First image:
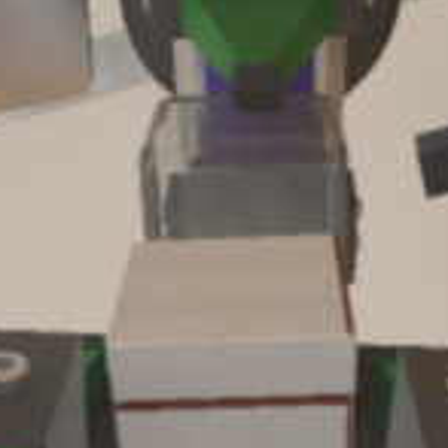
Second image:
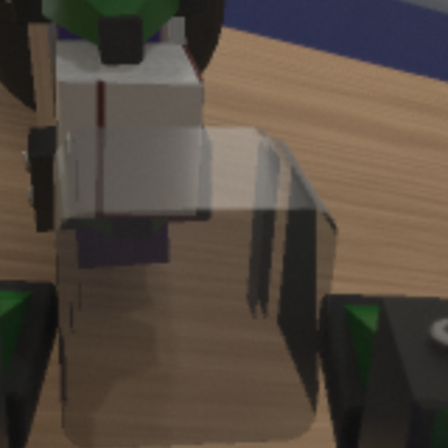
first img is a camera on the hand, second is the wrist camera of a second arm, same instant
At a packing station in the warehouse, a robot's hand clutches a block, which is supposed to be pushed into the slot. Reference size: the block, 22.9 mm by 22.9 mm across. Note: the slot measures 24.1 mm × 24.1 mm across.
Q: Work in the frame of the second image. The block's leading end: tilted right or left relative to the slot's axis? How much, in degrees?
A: 0.0°
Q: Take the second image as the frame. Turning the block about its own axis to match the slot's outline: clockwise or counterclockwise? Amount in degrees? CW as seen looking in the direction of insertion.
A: Clockwise, 1.3°
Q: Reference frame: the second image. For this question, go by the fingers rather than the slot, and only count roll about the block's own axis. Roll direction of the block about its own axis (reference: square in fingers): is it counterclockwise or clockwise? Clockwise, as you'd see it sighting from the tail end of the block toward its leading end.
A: Counterclockwise
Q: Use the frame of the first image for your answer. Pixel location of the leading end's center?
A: (240, 329)
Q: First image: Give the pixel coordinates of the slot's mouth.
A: (244, 258)
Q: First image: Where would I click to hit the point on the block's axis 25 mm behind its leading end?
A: (236, 443)
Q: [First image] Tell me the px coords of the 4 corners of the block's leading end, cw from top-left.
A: (133, 241), (339, 232), (339, 410), (151, 416)
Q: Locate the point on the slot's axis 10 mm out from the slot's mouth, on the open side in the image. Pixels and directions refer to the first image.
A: (243, 287)
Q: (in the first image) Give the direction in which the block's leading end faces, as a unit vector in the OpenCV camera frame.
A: [0.03, -0.52, 0.85]
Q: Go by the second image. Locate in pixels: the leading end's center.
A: (130, 153)
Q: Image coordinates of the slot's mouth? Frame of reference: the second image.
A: (165, 223)
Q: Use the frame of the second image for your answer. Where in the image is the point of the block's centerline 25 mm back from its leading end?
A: (120, 106)
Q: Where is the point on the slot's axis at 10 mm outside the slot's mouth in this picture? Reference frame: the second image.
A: (158, 195)
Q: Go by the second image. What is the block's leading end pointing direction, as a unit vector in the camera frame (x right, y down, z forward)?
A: [0.13, 0.52, -0.85]
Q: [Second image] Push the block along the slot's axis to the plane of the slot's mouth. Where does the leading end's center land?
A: (145, 223)
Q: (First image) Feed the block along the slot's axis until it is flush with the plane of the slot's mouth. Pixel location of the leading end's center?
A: (244, 239)
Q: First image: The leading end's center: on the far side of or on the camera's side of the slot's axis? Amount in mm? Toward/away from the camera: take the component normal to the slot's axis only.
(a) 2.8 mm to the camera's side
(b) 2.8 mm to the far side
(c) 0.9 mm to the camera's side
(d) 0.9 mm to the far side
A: a
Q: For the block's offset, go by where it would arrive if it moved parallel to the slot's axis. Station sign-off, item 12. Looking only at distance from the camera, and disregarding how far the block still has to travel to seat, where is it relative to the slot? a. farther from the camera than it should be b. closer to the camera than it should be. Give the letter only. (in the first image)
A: b
